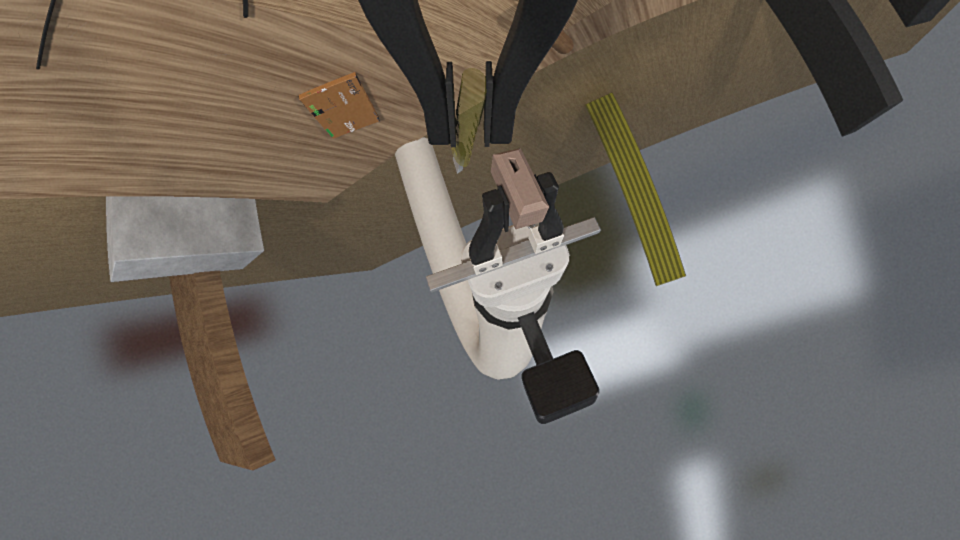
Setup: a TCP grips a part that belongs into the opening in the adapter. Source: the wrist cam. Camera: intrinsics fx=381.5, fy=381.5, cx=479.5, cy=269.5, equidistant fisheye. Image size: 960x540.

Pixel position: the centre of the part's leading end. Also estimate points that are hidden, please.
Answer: (457, 166)
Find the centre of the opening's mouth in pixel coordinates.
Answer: (514, 164)
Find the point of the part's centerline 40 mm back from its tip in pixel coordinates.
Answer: (472, 96)
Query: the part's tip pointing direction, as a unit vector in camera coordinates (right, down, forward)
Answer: [-0.16, 0.30, 0.94]
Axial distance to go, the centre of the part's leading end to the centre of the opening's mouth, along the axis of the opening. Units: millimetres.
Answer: 6.9 mm
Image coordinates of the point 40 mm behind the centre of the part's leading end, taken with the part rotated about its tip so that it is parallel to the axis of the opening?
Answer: (457, 94)
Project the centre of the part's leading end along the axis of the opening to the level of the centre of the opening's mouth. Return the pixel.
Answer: (457, 175)
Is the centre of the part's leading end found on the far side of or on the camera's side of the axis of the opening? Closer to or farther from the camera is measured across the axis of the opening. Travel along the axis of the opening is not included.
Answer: camera's side
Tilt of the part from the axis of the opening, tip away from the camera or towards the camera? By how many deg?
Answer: away, 0.4 deg
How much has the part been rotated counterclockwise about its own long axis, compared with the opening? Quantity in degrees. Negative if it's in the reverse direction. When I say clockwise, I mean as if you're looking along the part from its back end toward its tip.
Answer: -2.9
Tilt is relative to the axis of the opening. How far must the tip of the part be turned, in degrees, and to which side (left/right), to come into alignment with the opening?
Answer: 6.2 degrees, right
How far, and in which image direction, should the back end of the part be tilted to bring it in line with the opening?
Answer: 6.2° to the left
